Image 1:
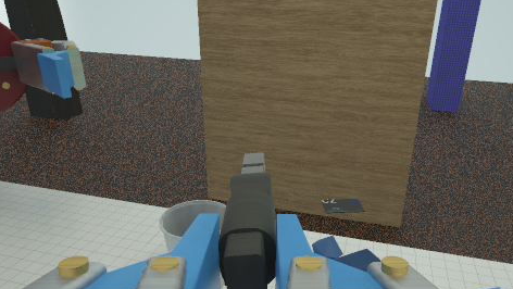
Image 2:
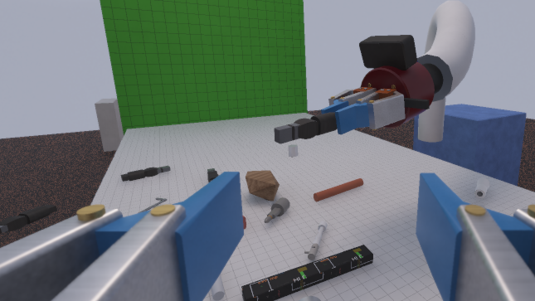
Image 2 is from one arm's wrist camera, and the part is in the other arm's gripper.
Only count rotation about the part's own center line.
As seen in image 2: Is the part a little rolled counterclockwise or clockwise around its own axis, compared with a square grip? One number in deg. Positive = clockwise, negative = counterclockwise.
+5

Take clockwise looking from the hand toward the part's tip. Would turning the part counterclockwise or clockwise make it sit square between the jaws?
clockwise
